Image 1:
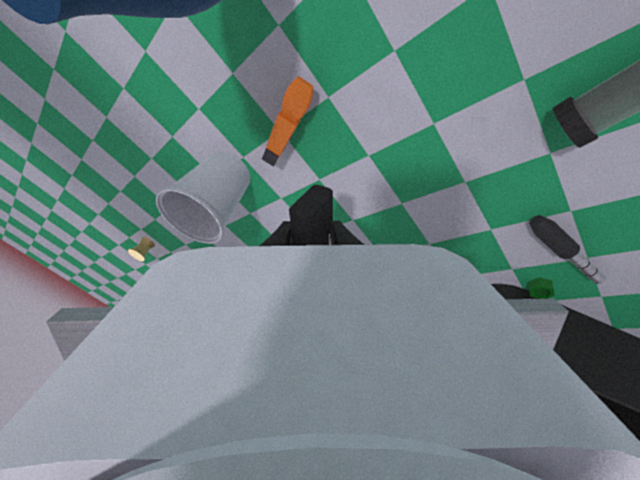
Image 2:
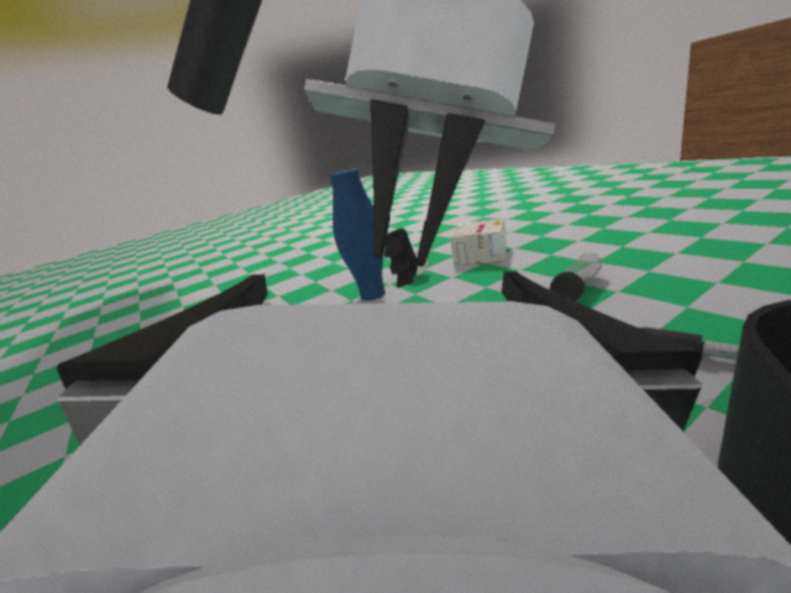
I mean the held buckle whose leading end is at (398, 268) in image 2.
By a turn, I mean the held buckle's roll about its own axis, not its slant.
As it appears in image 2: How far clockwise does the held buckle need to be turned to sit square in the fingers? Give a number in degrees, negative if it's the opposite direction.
31
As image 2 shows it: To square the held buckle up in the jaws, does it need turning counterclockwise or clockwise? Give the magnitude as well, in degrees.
clockwise, 31 degrees
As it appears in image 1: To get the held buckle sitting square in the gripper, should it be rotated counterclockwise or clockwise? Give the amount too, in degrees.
counterclockwise, 31 degrees
